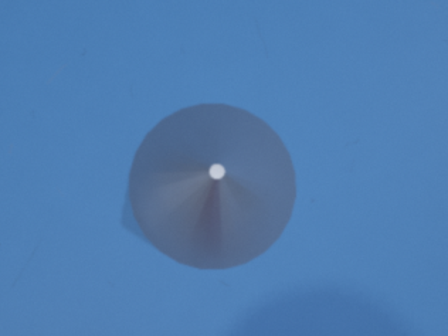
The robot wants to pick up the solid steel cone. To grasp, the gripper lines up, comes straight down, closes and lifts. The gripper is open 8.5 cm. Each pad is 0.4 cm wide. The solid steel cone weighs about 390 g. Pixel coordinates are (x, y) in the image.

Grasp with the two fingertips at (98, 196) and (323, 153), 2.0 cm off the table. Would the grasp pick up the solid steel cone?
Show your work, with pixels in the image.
Way in: clear.
The fingers overlap it by 1.8 cm from their tips.
They meet a corner or a slope.
That's too steep for friction to hold.
Answer: No
